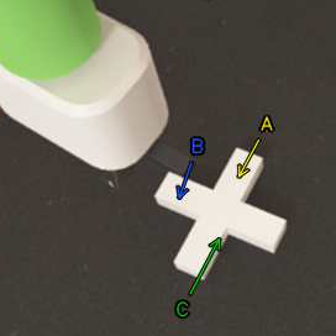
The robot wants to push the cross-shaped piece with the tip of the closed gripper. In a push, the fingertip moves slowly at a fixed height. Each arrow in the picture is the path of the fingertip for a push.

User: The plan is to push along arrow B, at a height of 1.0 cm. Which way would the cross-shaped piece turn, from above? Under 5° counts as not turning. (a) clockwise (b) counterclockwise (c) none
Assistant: b
